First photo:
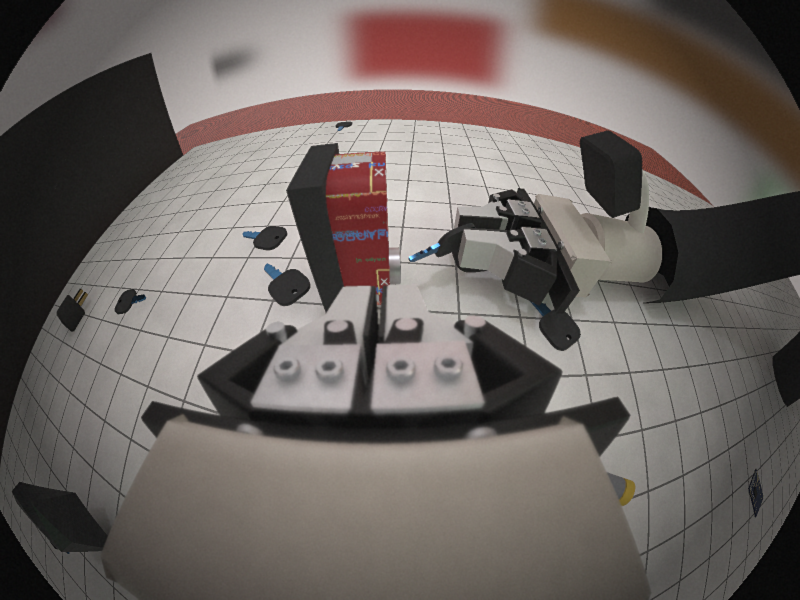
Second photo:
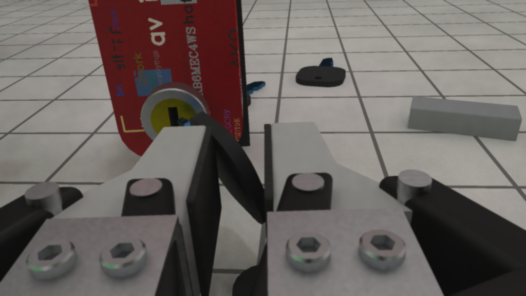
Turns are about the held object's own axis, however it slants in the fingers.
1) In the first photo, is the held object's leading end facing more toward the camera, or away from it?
Toward

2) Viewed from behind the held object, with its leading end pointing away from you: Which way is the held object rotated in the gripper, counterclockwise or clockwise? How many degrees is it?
Counterclockwise, 18.8 degrees

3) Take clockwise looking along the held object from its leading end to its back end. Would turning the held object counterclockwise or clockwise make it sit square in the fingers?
Counterclockwise
